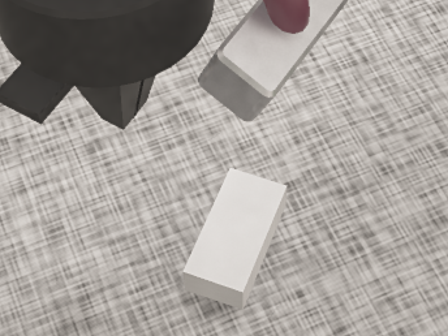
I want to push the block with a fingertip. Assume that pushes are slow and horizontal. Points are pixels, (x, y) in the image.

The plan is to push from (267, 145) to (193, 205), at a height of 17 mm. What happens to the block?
It slides, and turns counterclockwise by about 40° (seen from above).
